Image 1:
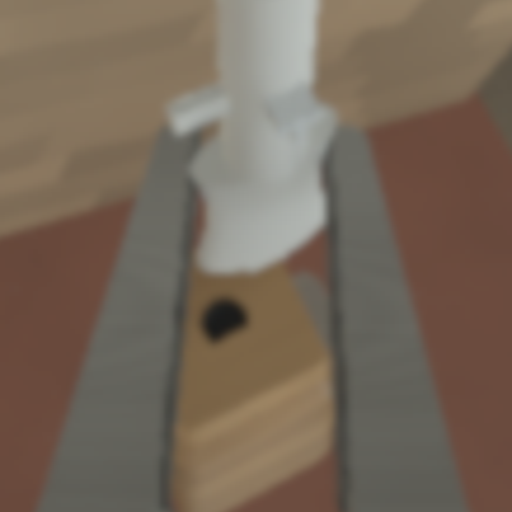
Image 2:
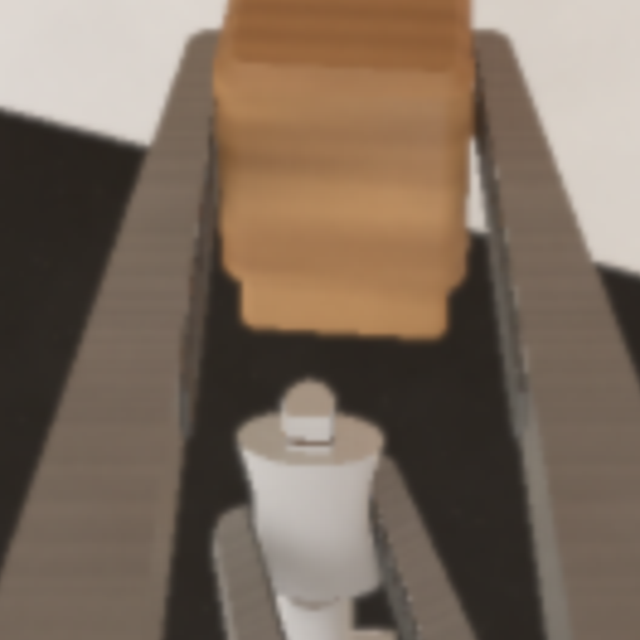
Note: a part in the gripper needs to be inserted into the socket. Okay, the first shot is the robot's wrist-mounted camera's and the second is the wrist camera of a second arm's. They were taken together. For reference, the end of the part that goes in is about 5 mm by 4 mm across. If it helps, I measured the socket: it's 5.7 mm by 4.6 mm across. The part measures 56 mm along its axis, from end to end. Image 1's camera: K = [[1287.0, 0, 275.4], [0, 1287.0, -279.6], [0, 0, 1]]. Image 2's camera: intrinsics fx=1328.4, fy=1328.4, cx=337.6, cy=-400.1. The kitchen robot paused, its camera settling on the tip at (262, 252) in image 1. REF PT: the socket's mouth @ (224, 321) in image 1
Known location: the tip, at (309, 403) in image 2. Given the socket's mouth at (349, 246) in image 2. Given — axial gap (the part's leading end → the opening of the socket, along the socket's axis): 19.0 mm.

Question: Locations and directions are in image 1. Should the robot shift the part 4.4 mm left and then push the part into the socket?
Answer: Yes. It's already straight, so go ahead.
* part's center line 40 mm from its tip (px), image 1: (266, 58)
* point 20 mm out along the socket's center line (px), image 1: (220, 245)
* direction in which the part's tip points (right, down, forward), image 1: [-0.01, 0.70, 0.72]
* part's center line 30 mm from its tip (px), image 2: (314, 605)
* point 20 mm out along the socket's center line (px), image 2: (349, 392)
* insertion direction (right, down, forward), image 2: [0.00, -0.92, -0.39]
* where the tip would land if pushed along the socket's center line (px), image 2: (306, 263)
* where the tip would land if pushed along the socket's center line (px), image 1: (262, 324)
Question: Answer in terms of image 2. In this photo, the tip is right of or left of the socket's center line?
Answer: left
